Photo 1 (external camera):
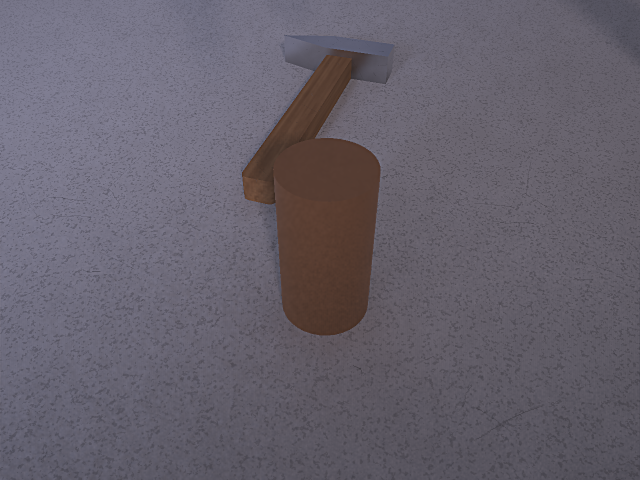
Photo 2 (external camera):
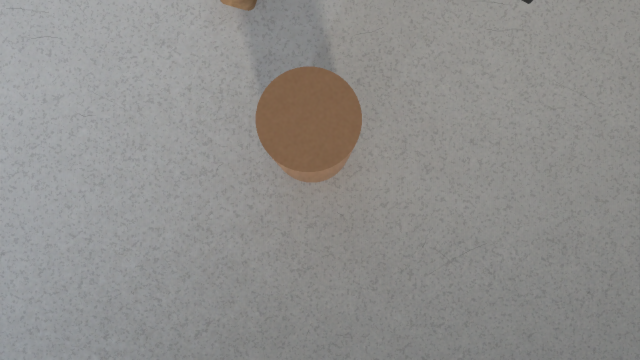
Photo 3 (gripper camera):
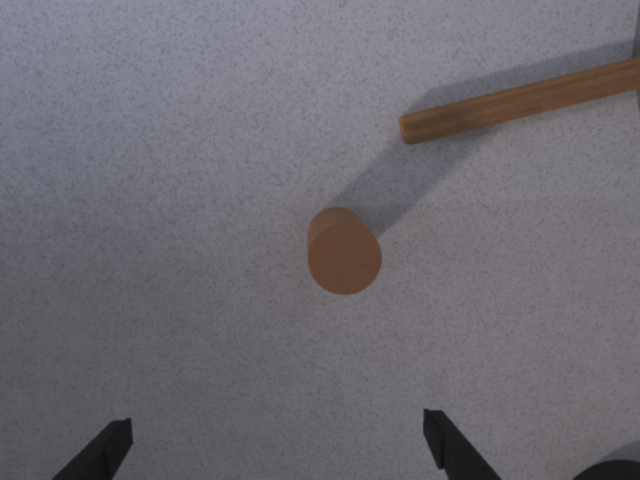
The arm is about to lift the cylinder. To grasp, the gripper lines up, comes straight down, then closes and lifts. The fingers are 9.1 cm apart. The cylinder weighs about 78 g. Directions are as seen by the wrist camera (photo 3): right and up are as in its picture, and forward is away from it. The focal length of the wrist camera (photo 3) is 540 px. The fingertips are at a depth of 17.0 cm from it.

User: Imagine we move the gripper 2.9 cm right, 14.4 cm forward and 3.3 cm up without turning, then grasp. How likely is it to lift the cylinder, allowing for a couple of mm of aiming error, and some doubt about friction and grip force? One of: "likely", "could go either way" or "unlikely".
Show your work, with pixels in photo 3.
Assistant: Open fingertips: (269, 284) and (425, 280)
Their height above the table: 4.5 cm
Way in: clear.
The fingers overlap it by 2.9 cm from their tips.
They meet a corner or a slope.
That's too steep for friction to hold.
Answer: unlikely
